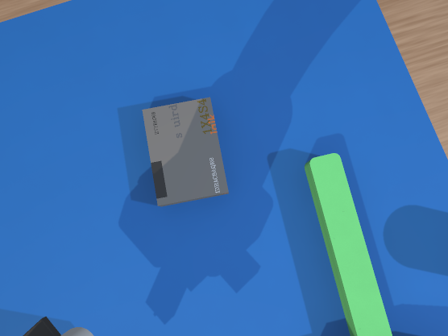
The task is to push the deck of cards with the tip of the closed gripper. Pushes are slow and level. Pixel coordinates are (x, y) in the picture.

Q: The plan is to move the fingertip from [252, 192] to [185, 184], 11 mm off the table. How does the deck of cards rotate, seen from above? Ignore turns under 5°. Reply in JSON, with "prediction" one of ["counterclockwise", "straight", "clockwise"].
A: {"prediction": "clockwise"}
